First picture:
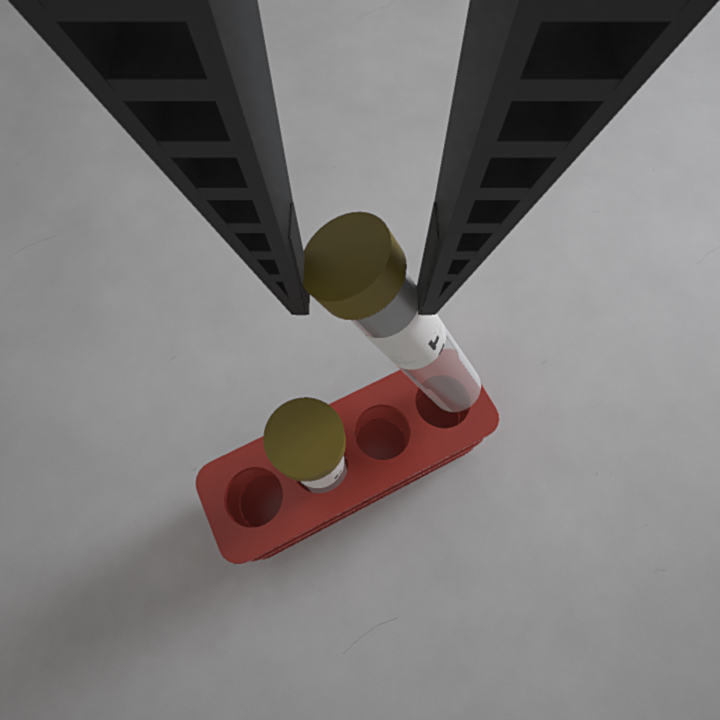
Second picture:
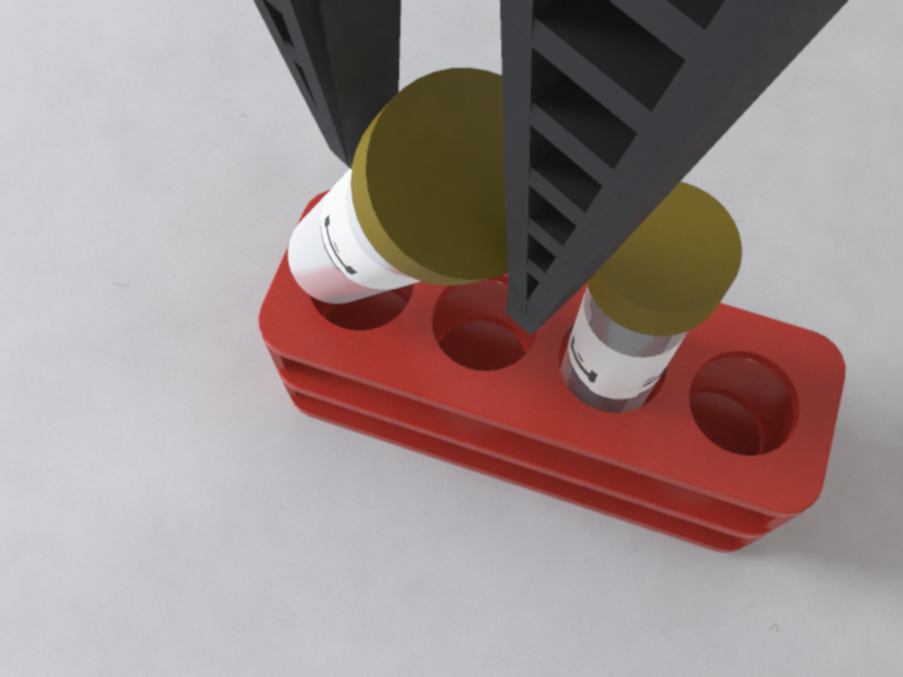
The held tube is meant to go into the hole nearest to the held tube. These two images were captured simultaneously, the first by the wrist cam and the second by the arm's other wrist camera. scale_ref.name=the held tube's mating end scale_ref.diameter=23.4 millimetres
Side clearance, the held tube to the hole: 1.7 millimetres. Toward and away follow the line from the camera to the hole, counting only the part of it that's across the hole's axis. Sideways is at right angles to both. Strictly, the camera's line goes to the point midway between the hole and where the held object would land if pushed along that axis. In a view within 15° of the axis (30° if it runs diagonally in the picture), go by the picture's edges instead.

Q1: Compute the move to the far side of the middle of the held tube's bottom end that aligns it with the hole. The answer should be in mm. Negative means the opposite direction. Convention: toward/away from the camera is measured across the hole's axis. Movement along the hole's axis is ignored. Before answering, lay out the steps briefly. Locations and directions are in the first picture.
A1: The first picture: tip at (456, 388), hole at (442, 401)
The second picture: tip at (336, 255), hole at (361, 281)
Let g be the gap along the axis, d the offset away from the first picture's camera, and s the offset to the right in the first picture
s ≈ 2.2 mm
In the first picture it looks 8.3 mm out along the axis: 0.3 g + 0.95 d - 0.01 s = 8.3
In the second picture it looks 7.2 mm out along the axis: 0.42 g - 0.02 d + 0.91 s = 7.2
Solving: g = 12.6 mm, d = 4.8 mm
Final answer: -4.8
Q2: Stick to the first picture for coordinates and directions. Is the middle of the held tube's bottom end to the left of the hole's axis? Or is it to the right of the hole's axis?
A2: right
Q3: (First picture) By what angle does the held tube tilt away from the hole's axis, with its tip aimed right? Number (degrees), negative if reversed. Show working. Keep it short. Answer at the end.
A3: Tip at (456, 388)
50 mm back along its center line: (421, 346)
If it were straight, that would be at (479, 348)
The difference has a component of 51.9 px left
At about 2.69 px/mm, that's 51.9 / 2.69 = 19.3 mm
Its rear end leans asin(19.3 / 50) = 23° that way, so its tip points right
Final answer: 23
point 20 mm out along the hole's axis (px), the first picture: (449, 389)
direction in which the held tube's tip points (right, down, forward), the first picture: [0.42, 0.36, 0.83]
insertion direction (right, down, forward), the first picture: [0.00, 0.34, 0.94]
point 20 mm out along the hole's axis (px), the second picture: (354, 246)
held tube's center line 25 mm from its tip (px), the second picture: (353, 244)
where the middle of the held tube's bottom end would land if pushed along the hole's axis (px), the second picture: (341, 277)
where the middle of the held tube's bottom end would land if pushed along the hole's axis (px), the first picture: (451, 395)
